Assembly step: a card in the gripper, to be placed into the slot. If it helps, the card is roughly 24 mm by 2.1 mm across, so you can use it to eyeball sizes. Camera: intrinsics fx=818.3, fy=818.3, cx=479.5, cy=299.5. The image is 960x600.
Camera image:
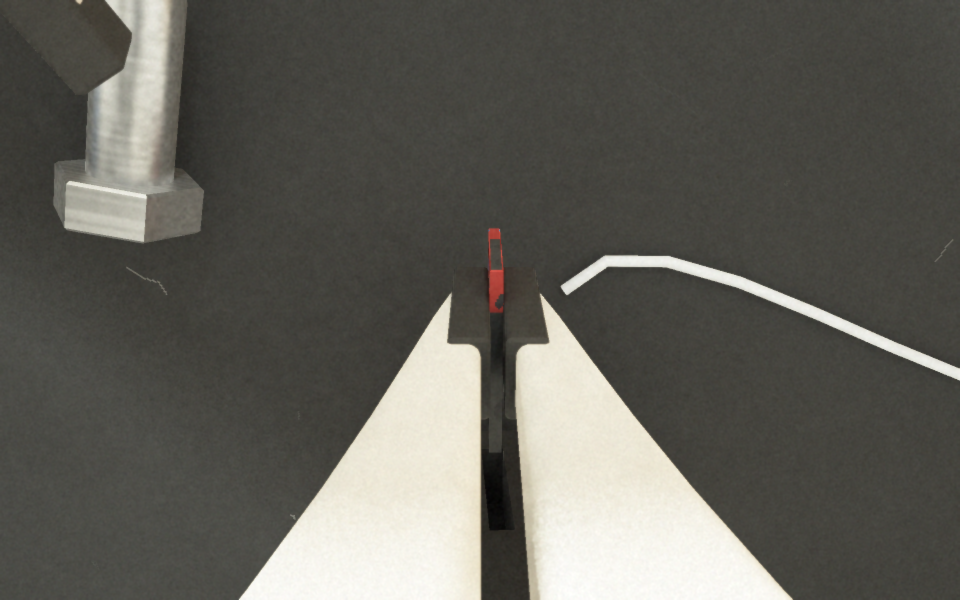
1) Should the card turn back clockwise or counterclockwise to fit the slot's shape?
counterclockwise
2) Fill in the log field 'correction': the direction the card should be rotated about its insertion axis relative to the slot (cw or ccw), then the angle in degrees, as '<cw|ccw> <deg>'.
ccw 3
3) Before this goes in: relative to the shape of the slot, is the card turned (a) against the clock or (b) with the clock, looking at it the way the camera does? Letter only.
b
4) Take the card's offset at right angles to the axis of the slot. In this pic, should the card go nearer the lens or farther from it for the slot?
Nearer
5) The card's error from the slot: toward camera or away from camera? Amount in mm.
Away from camera, 2 mm.
